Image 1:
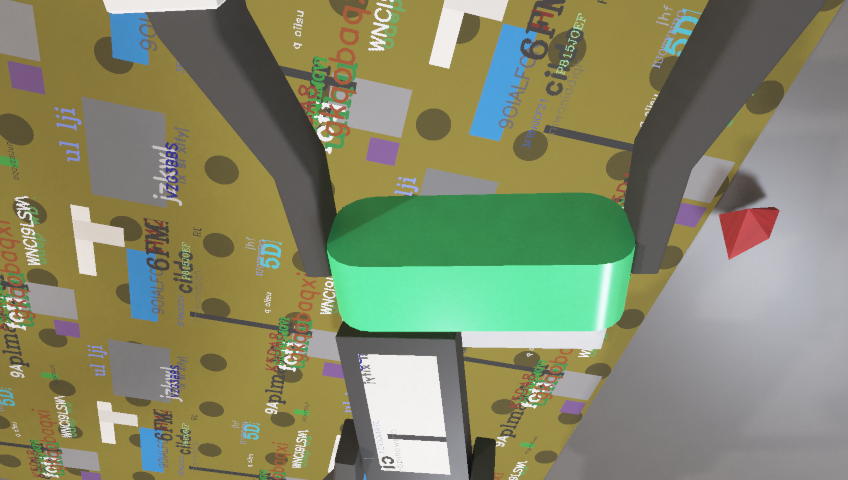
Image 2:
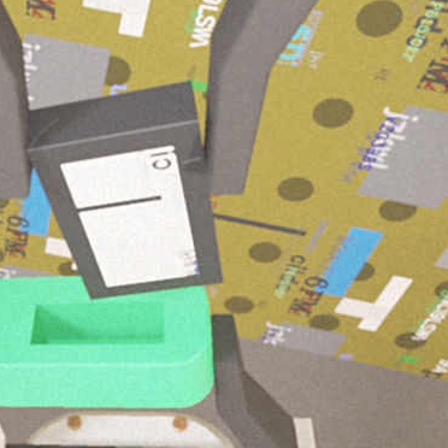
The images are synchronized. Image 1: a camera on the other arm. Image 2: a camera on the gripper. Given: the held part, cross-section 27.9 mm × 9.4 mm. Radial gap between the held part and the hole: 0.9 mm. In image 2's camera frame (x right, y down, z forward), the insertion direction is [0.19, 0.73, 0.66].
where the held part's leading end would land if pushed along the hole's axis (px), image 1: (393, 285)
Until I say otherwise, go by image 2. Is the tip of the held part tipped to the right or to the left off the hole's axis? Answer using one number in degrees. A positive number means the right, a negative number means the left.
4
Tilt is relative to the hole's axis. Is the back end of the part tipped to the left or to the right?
left
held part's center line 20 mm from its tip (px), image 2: (138, 218)
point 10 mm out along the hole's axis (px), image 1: (456, 331)
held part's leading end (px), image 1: (397, 325)
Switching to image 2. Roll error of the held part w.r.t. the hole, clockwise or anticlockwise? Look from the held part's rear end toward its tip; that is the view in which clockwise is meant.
anticlockwise
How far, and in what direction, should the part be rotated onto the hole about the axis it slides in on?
5 degrees clockwise
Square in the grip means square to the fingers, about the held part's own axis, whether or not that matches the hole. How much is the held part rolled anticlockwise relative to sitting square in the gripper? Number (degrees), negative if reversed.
3
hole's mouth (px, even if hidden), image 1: (454, 297)
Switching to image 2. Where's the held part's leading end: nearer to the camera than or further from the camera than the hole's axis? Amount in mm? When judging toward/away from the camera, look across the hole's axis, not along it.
1.1 mm further
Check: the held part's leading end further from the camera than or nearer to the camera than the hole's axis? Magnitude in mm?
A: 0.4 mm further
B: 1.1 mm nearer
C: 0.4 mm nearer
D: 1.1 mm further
D
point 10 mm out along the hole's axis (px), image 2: (90, 295)
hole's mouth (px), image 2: (97, 323)
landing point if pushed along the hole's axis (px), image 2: (159, 307)
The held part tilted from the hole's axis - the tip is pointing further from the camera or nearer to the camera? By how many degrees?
6° further
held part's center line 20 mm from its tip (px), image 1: (407, 389)
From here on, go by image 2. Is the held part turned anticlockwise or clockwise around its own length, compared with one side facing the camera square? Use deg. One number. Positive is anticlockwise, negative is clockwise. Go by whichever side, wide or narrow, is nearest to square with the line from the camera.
-8
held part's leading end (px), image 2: (153, 273)
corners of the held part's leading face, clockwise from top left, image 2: (88, 263), (217, 245), (223, 283), (90, 300)
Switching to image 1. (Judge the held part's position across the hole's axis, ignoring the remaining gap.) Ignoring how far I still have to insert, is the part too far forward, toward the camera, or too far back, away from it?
It's too far back.
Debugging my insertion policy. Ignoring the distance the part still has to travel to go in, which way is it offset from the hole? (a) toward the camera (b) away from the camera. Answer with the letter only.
b
